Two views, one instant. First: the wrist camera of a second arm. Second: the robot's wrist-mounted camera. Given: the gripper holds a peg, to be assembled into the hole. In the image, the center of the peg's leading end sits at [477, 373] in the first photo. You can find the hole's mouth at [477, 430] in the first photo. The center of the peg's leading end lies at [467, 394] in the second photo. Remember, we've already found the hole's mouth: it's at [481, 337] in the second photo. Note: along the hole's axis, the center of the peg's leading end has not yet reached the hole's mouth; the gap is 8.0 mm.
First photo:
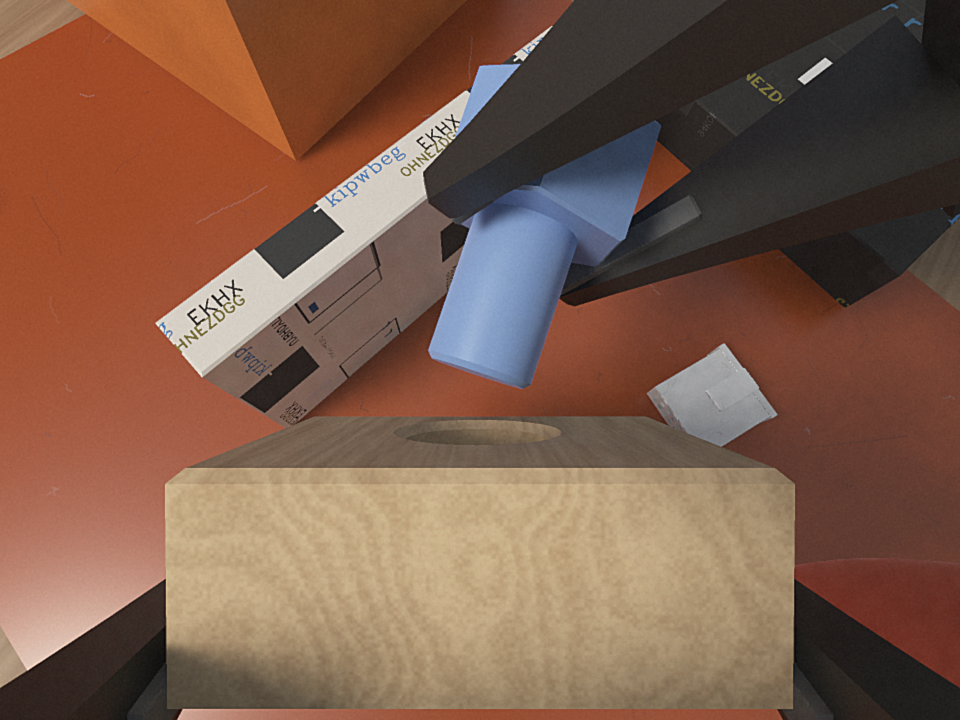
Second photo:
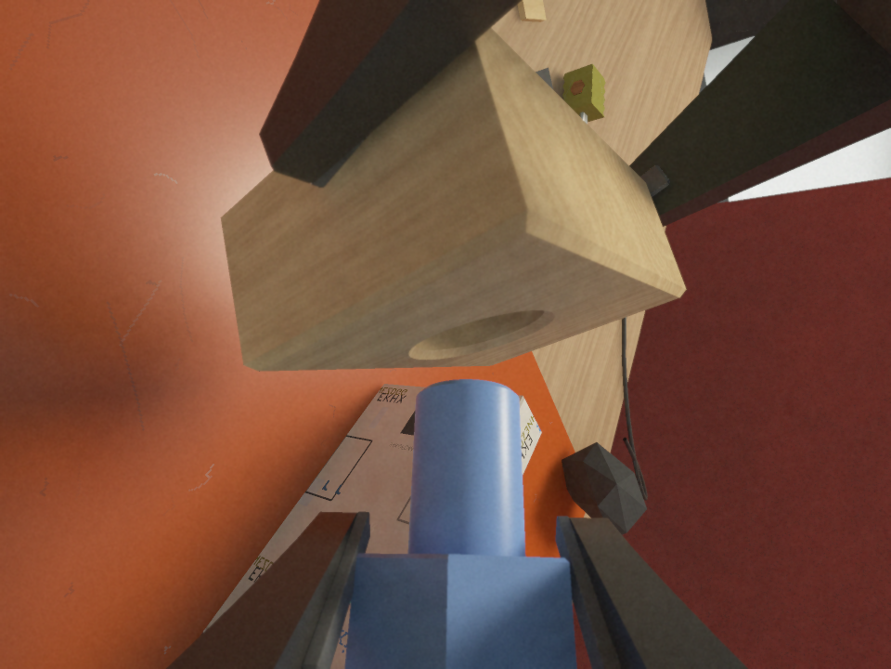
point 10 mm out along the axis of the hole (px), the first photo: [477, 361]
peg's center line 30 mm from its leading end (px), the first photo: [537, 194]
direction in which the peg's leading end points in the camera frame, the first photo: [-0.32, 0.95, -0.06]
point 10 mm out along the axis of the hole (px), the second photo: [498, 397]
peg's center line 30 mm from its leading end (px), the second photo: [466, 602]
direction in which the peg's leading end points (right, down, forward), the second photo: [0.02, -0.91, 0.42]
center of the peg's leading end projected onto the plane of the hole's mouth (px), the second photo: [455, 348]
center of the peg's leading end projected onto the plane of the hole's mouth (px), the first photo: [477, 425]
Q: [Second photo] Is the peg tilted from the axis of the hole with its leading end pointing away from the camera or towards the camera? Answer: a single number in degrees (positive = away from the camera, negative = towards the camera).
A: +13
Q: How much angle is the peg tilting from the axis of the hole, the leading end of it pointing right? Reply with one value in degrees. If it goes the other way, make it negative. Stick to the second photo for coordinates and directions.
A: +14
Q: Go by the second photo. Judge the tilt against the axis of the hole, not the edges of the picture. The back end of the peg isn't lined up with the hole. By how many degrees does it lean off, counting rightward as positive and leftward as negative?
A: -14°
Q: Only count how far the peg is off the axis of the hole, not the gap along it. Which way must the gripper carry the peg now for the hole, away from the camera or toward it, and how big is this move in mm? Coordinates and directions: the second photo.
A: Toward the camera, 3 mm.
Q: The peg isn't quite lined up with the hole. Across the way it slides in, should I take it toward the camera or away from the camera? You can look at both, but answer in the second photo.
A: toward
